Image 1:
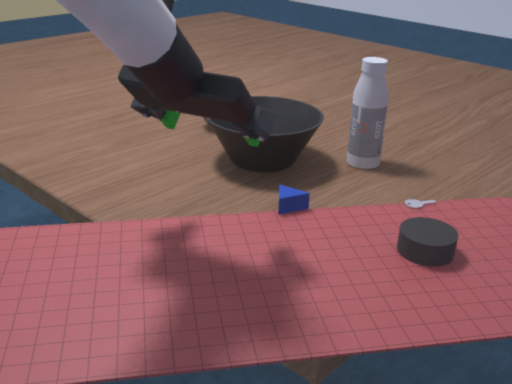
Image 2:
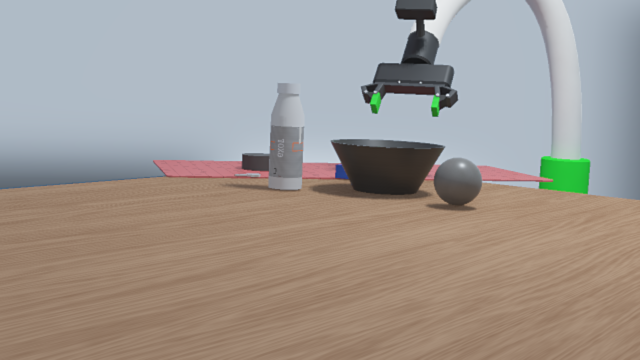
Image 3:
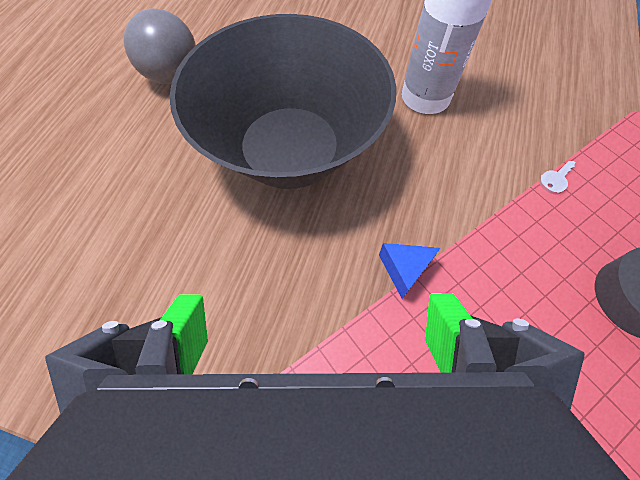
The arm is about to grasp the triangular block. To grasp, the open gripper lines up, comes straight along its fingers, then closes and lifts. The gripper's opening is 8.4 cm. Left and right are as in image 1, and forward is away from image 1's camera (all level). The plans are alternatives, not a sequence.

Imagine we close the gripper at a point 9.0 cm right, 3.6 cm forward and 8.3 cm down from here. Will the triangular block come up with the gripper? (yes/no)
yes

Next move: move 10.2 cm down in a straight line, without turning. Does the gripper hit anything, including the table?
Yes

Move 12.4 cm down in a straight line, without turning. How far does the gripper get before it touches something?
About 9.6 cm

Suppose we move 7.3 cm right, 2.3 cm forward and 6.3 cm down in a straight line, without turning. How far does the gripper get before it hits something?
All the way

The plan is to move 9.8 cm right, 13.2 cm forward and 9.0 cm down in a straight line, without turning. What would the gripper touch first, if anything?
The bowl
